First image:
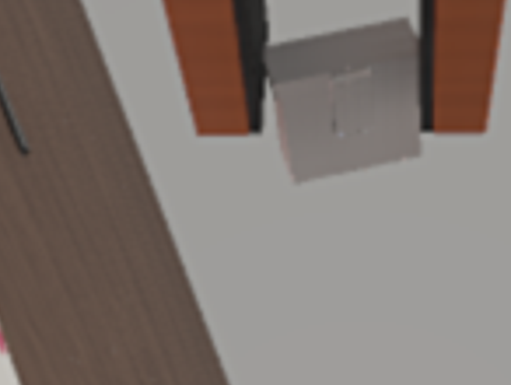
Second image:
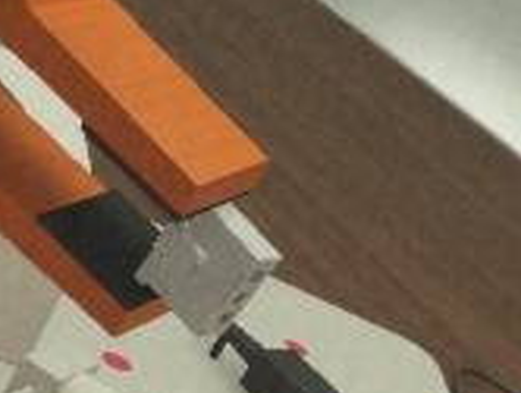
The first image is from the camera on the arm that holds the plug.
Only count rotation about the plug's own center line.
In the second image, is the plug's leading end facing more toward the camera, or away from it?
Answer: toward
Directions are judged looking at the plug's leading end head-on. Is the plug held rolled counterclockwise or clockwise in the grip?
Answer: clockwise
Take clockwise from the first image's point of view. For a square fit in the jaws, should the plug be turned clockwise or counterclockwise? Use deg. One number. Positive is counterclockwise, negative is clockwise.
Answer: -15
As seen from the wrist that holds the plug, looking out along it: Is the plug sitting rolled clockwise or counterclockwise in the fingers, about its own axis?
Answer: counterclockwise
